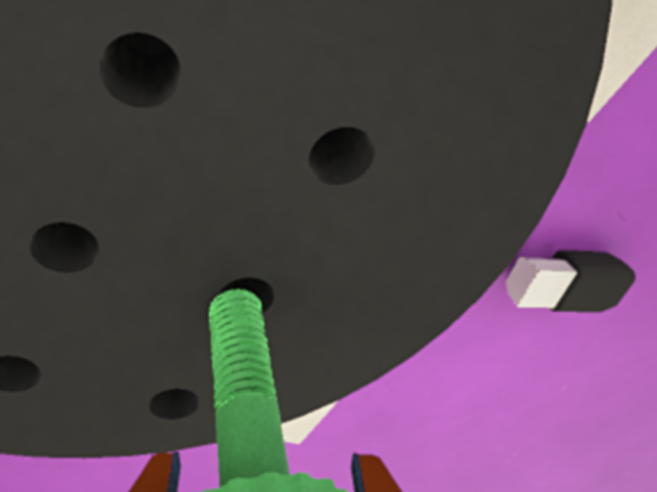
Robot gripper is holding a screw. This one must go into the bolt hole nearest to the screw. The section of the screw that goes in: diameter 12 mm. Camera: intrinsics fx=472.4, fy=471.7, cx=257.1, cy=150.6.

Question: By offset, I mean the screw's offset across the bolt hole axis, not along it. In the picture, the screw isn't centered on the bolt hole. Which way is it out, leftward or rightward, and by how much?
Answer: Leftward, 2.7 mm

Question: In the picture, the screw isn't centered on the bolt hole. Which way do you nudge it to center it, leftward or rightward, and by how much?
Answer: Rightward, 2.7 mm

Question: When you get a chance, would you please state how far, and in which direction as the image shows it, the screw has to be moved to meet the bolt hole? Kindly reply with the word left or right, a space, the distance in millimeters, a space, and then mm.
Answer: right 2.7 mm
